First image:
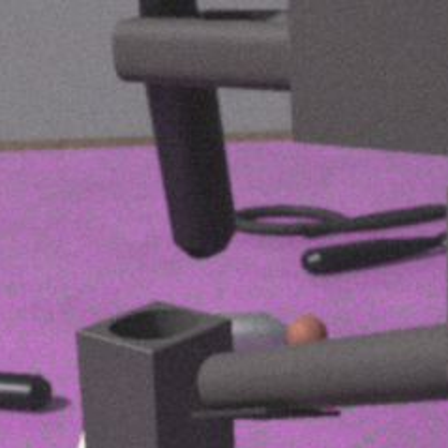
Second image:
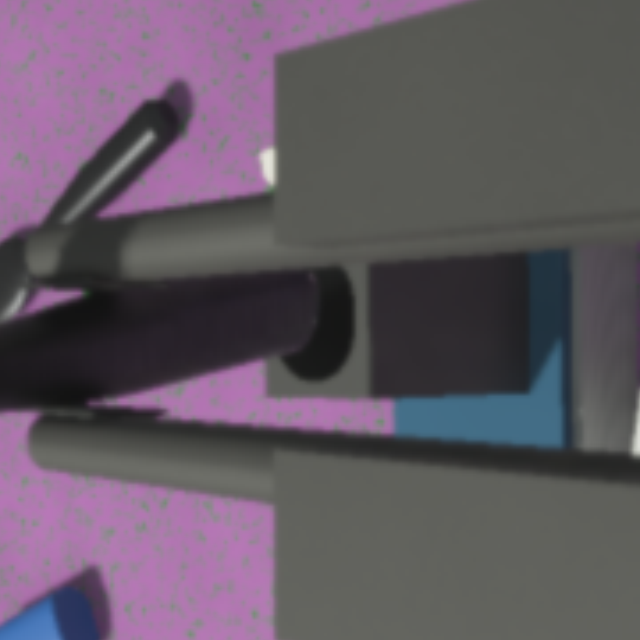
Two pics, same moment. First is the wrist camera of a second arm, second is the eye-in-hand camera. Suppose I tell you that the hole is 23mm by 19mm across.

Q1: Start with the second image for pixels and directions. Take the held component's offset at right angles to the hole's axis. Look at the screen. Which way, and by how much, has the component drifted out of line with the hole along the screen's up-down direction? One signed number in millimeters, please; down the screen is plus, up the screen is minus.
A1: -3 mm
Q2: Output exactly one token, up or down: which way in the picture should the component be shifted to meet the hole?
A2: down
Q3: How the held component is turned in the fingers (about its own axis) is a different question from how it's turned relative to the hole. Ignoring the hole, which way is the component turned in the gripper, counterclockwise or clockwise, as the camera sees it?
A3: It's turned clockwise in the gripper.
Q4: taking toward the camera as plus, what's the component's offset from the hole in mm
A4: +15 mm
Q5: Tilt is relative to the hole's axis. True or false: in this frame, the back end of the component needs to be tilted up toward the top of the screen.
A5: True
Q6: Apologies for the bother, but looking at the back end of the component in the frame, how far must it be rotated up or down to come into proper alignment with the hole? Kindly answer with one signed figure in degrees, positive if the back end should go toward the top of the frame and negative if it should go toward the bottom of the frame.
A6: +11°
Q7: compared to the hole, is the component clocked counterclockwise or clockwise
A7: clockwise
